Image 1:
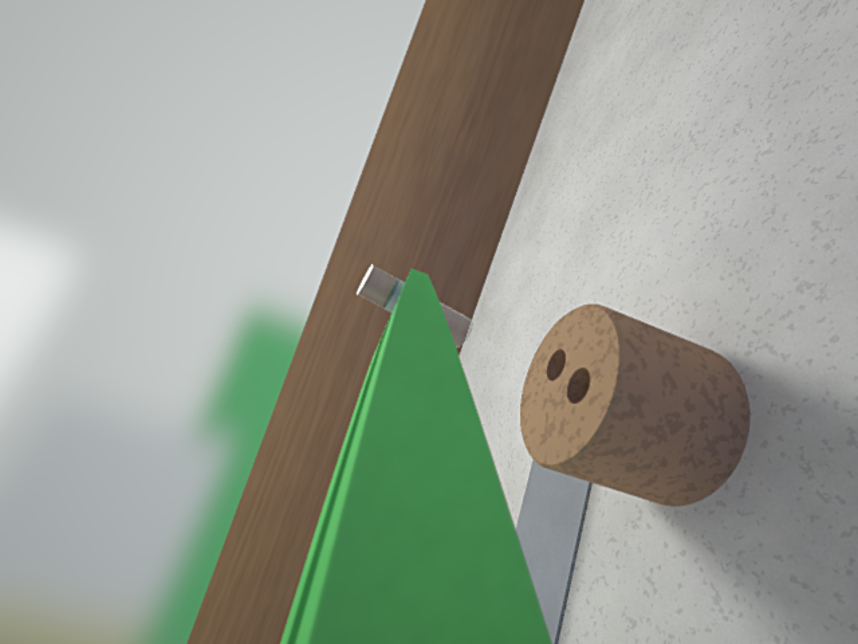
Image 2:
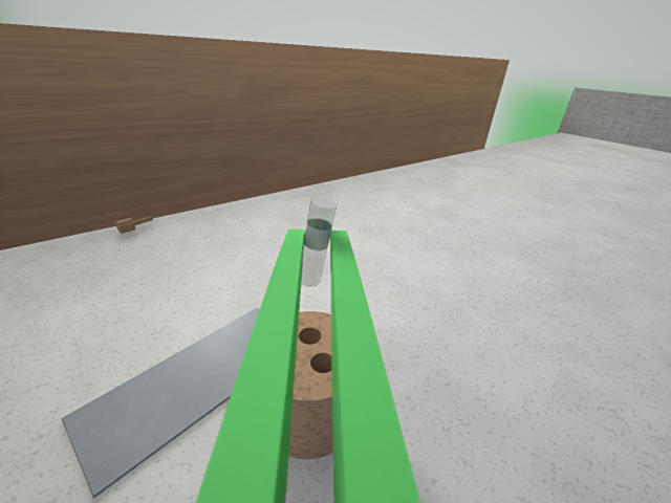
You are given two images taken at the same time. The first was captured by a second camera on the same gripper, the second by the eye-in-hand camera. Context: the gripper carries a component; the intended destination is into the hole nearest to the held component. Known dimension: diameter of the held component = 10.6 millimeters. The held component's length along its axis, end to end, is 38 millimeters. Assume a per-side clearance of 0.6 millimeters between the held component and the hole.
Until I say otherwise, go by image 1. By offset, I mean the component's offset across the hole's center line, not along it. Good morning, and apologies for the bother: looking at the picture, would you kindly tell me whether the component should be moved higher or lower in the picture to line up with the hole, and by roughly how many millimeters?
Higher, by 0.8 mm

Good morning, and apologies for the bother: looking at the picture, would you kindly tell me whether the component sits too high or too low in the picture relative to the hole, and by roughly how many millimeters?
Too low, by 0.8 mm

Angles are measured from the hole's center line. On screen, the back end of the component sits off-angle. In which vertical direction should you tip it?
Down

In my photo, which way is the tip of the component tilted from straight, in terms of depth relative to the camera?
Away from the camera
